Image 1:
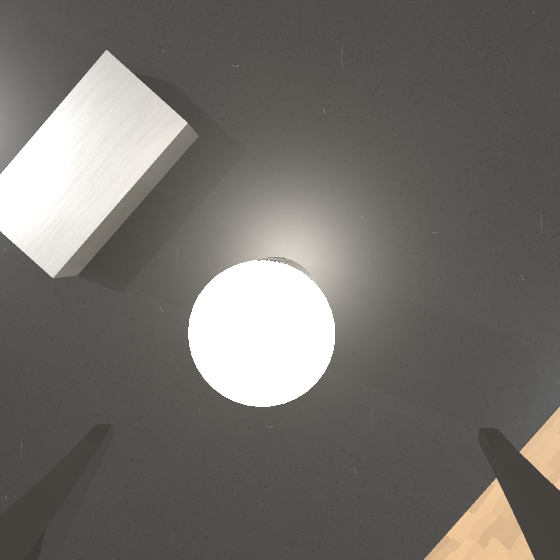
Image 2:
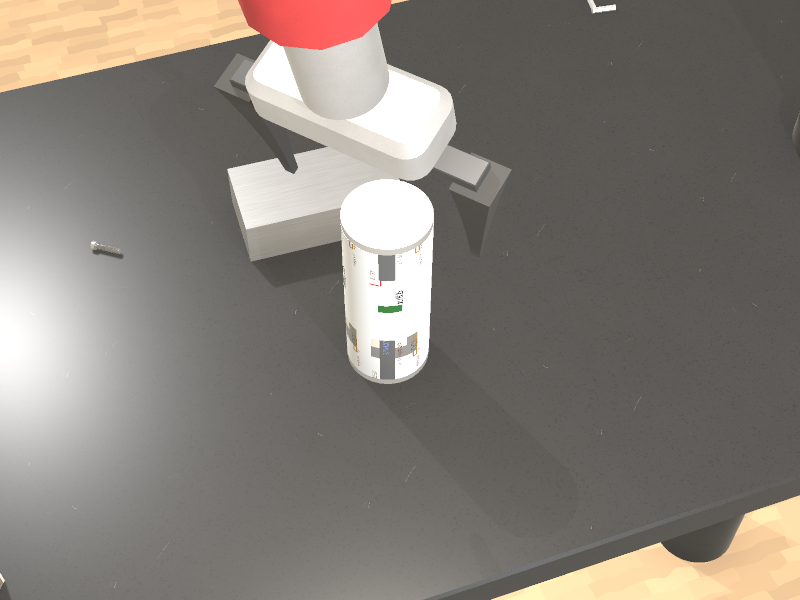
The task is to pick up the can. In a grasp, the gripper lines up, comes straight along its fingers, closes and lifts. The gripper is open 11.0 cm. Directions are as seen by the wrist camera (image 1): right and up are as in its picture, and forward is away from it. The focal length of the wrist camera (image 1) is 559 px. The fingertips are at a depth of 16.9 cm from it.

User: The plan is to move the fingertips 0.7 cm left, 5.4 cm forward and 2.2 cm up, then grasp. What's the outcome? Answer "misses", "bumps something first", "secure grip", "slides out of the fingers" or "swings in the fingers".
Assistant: secure grip

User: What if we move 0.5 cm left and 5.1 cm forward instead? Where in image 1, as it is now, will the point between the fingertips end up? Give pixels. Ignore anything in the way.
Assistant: (279, 396)

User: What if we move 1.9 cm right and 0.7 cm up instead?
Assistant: (358, 408)

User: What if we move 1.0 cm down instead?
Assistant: (294, 464)

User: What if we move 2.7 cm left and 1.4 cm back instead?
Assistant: (198, 445)
